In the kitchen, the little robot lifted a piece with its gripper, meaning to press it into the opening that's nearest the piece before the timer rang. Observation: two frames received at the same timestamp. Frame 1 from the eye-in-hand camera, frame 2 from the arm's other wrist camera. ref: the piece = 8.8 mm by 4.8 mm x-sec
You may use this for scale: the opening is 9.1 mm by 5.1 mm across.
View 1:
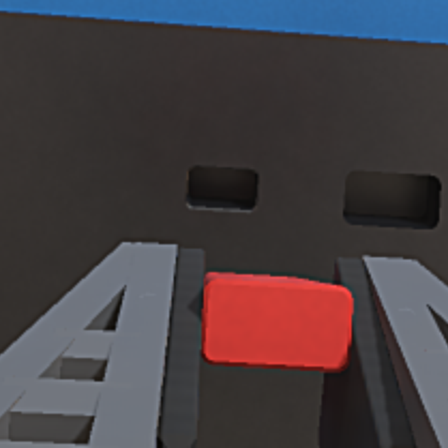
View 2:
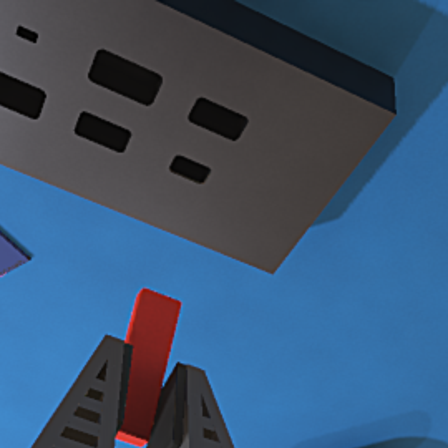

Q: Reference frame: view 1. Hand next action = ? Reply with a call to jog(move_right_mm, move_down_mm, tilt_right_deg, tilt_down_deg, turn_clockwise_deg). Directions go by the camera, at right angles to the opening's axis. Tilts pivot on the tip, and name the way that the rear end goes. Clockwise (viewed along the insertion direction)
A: jog(-2.0, -2.2, -1, 13, 0)
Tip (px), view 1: (251, 303)
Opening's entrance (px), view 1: (222, 189)
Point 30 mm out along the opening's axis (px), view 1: (225, 239)
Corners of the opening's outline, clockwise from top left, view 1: (189, 167), (258, 171), (255, 210), (185, 206)
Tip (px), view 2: (159, 298)
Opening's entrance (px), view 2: (190, 169)
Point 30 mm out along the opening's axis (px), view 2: (174, 257)
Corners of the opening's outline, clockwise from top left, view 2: (176, 154), (211, 169), (203, 184), (168, 170)
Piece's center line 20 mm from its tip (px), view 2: (137, 386)
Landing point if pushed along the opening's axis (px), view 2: (185, 160)
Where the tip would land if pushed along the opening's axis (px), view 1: (237, 206)
